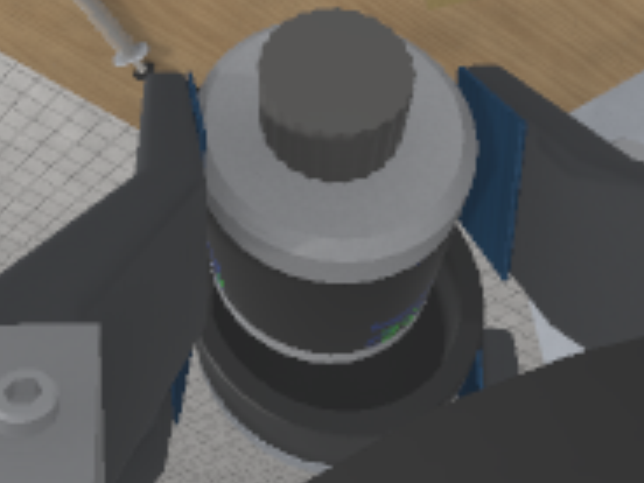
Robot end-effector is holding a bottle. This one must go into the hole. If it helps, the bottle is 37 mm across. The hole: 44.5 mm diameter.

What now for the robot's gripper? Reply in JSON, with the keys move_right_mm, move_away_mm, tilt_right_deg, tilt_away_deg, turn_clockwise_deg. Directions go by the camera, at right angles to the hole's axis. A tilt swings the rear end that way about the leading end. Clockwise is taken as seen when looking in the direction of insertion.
{"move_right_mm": 2.5, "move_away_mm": -0.1, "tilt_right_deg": 0, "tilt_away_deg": 2, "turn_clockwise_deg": 0}
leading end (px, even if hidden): (316, 253)
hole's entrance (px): (329, 276)
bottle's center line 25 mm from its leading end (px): (323, 187)
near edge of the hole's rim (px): (315, 407)
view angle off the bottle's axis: 22 deg
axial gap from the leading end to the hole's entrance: 8 mm
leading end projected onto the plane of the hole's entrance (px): (315, 273)
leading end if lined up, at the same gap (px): (331, 256)
